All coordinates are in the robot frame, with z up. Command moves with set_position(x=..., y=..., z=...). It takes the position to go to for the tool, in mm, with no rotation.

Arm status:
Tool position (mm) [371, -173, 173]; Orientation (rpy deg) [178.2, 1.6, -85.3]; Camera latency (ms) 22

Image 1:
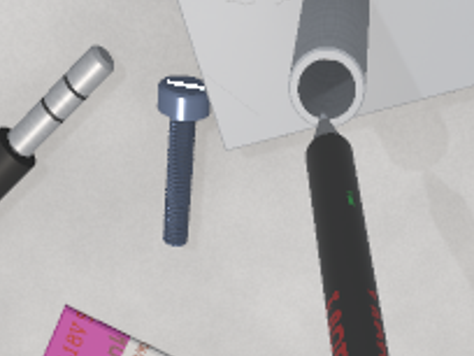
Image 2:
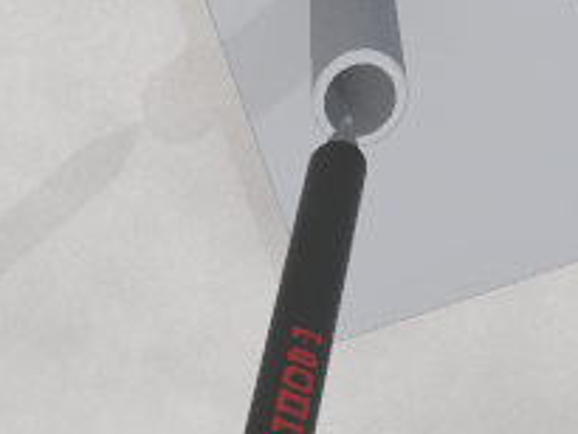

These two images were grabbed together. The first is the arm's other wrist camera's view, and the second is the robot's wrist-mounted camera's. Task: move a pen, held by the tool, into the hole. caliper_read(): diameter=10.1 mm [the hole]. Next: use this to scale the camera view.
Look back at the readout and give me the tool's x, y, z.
[371, -173, 173]
